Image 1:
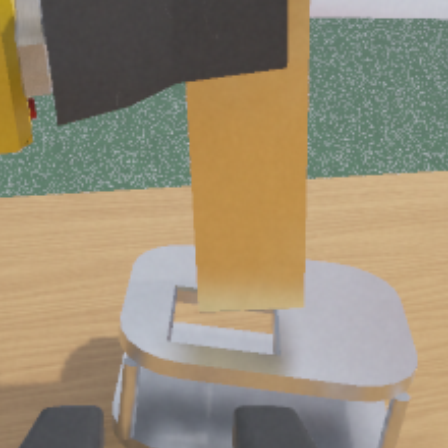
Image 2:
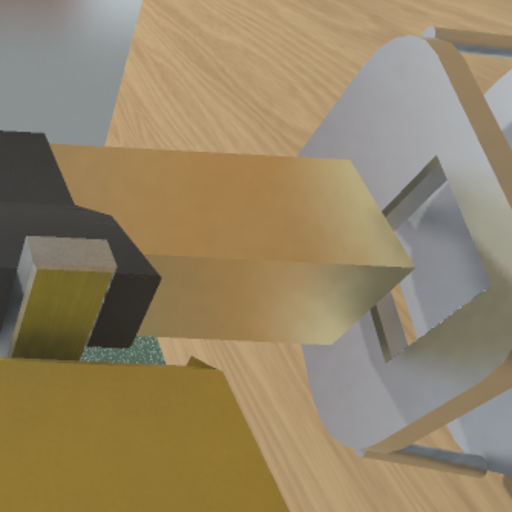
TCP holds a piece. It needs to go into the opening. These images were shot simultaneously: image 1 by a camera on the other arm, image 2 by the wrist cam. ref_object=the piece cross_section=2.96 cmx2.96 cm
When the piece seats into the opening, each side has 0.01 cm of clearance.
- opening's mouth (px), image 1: (224,318)
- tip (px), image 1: (248,284)
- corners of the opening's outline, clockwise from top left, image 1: (178,287), (274,299), (277,353), (170,339)
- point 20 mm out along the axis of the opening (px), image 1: (234,258)
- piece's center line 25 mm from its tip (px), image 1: (246,209)
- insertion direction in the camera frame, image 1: [-0.10, 0.87, 0.49]
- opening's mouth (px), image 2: (410,261)
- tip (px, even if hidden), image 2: (344,253)
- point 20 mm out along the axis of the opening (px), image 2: (310,246)
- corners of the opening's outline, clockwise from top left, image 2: (434,161), (485,283), (387,357), (353,244)
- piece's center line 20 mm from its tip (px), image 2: (256,249)
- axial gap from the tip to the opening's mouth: 8.0 mm
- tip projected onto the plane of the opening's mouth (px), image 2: (381,259)
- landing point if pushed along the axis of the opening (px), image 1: (244,307)
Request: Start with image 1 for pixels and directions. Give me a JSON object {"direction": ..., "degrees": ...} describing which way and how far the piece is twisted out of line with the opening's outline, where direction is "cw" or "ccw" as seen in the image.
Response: {"direction": "ccw", "degrees": 3}
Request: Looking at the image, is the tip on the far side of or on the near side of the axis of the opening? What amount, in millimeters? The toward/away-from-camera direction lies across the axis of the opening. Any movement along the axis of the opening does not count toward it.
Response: far side, 8.0 mm
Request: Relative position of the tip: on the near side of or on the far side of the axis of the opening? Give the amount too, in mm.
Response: far side, 8.0 mm
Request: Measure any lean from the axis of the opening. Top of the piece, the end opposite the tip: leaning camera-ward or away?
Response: Camera-ward
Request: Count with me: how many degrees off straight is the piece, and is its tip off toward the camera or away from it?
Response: 3 degrees, away from the camera.
